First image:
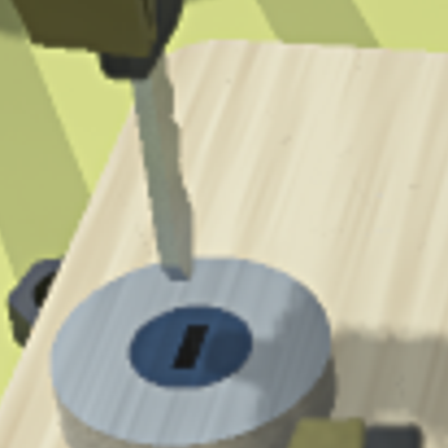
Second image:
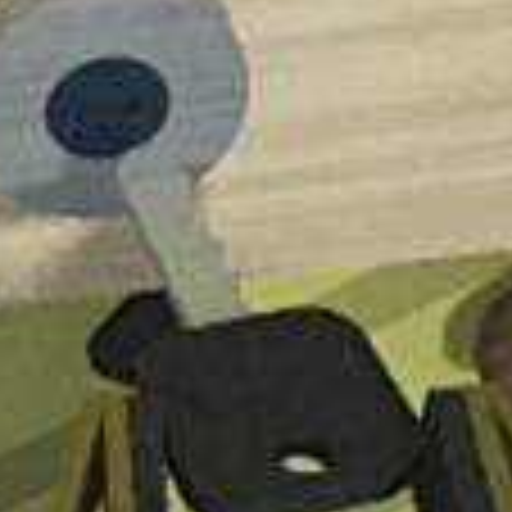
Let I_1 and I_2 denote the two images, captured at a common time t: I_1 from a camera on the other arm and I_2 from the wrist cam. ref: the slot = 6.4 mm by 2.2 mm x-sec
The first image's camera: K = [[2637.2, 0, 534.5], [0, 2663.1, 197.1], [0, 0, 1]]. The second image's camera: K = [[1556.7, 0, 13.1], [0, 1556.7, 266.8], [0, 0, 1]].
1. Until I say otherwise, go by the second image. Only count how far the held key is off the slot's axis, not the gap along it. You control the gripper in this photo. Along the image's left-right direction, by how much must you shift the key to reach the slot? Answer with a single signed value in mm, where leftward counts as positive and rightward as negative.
+1.5 mm
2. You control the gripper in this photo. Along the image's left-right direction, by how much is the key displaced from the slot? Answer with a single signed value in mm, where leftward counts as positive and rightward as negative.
-1.5 mm
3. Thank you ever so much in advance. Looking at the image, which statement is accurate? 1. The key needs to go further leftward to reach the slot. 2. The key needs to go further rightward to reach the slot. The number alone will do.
1
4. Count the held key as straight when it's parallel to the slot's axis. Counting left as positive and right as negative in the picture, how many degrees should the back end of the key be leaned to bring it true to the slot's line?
8°
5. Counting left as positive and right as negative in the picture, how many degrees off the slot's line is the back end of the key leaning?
-8°
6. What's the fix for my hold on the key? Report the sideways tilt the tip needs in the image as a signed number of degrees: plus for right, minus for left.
8°
